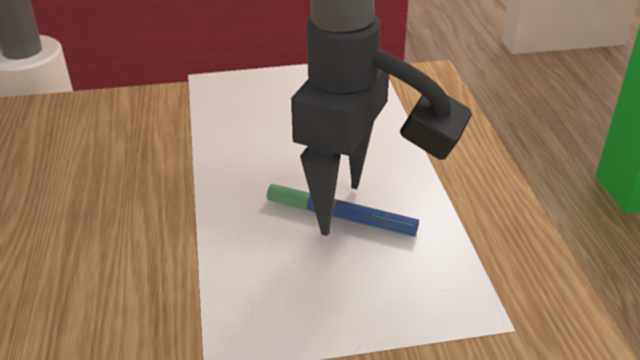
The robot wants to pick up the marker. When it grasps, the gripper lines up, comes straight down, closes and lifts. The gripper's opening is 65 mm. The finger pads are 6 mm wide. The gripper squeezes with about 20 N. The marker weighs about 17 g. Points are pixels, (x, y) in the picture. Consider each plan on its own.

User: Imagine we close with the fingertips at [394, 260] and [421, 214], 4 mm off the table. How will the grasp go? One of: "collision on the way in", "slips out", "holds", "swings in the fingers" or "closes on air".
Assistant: holds

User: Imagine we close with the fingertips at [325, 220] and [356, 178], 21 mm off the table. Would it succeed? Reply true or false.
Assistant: false

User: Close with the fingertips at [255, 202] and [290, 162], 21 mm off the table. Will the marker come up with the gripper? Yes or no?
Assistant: No

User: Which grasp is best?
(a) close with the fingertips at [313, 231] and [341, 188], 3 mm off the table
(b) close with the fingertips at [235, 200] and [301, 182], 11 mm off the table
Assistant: (a)

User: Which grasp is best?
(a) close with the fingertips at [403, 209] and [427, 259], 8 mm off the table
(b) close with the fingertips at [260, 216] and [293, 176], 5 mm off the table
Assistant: (b)

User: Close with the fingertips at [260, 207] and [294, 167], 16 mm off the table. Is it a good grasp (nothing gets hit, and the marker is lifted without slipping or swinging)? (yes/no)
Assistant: no

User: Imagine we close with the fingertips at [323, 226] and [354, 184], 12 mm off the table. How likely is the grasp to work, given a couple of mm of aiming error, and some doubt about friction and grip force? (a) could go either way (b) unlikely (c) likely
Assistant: a
